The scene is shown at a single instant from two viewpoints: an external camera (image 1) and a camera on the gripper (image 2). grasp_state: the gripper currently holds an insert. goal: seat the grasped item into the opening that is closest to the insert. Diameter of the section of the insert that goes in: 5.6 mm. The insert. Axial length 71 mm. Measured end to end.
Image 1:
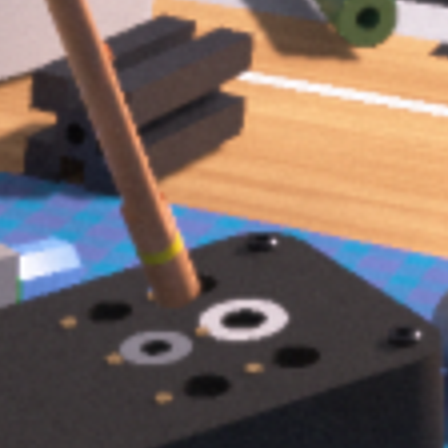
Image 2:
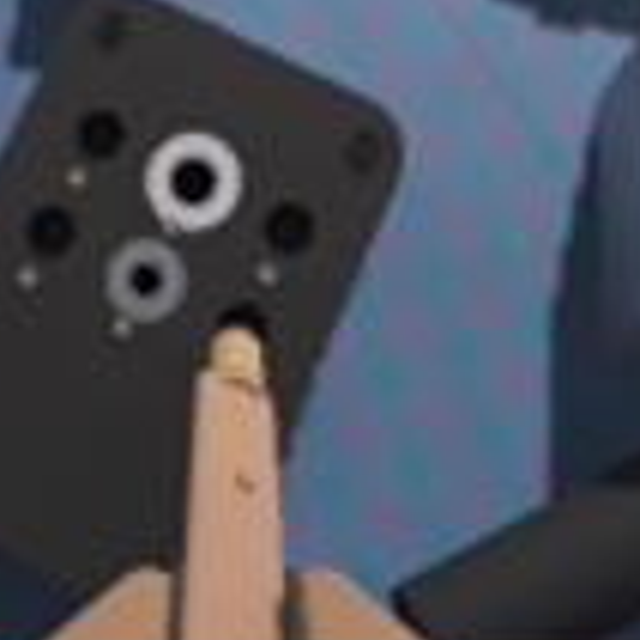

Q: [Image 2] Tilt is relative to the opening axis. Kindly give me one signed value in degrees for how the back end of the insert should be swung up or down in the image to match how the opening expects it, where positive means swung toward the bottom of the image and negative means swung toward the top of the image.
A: -21°

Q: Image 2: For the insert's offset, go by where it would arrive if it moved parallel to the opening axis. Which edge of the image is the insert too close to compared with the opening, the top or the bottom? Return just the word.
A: bottom

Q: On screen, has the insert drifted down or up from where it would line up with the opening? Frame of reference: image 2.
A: Down

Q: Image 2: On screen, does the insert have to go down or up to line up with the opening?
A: Up
